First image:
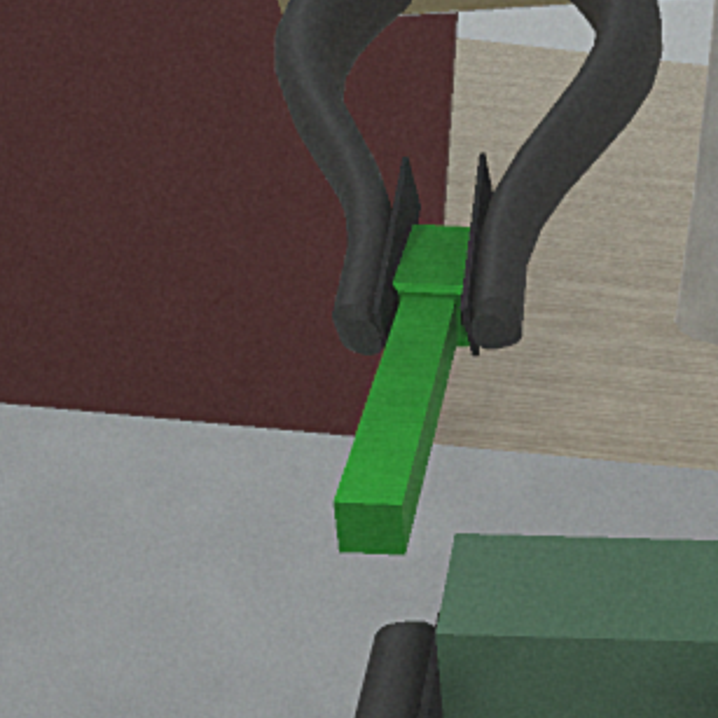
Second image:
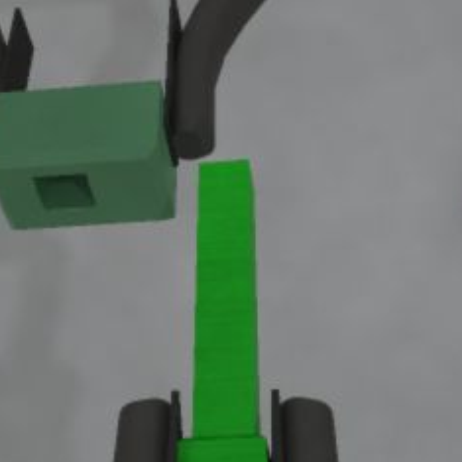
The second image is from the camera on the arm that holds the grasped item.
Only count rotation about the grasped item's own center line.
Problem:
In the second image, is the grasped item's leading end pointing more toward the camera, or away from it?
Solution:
Away
